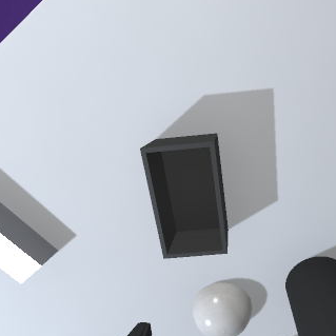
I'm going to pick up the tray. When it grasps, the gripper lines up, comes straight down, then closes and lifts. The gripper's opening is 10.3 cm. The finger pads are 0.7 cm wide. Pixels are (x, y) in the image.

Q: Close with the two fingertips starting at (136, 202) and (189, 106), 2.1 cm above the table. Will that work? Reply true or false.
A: false
